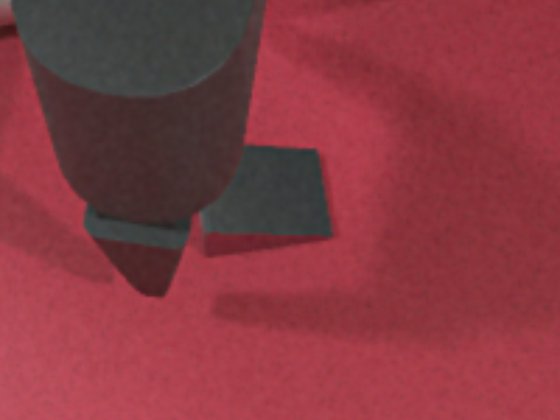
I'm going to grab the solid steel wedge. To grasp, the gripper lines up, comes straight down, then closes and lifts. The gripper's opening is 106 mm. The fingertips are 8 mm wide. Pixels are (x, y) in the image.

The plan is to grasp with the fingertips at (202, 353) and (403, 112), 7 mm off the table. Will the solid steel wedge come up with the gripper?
No
